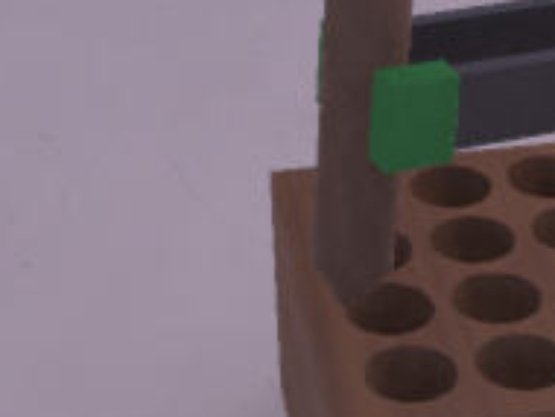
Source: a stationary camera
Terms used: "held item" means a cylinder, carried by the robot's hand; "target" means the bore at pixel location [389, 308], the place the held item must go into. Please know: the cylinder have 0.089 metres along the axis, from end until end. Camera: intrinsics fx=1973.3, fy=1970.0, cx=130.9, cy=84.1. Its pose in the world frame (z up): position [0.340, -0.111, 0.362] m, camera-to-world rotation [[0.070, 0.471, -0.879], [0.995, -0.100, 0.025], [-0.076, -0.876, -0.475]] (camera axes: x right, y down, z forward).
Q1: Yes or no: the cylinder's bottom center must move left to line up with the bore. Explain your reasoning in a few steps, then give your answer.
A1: Bottom at (349, 301), bore at (389, 308)
Gap along the axis ≈ 2.6 mm
Pushed straight in, it lands at (350, 310)
Its miss has a component of 39.3 px left
Scale that way ≈ 4.59 px/mm
Offset = 39.3 / 4.59 = 8.6 mm
=> no
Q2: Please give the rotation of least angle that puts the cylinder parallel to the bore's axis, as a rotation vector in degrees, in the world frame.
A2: [5, 2, 0]
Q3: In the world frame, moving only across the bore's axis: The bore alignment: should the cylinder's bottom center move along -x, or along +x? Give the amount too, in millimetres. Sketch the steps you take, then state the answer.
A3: Move right ≈ 8.6 mm, along [0.16, 0.99, 0.00]
Move to the far side ≈ 0.7 mm, along [-0.99, 0.16, 0.00]
x: 8.6 × 0.16 + 0.7 × -0.99 = 0.7 mm
=> +x, 0.7 mm
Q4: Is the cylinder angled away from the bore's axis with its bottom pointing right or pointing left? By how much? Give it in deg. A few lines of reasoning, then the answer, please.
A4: Bottom at (349, 301)
50 mm back along its center line: (362, 98)
If it were straight, that would be at (344, 102)
The difference has a component of 18.6 px right
At about 4.86 px/mm, that's 18.6 / 4.86 = 3.8 mm
Its back end leans asin(3.8 / 50) = 4° that way, so its bottom points left
=> left, 4°
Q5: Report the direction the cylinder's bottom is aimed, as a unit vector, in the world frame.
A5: [0.03, -0.08, -1.00]
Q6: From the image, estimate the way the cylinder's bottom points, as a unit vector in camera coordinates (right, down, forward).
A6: [0.00, 0.89, 0.45]
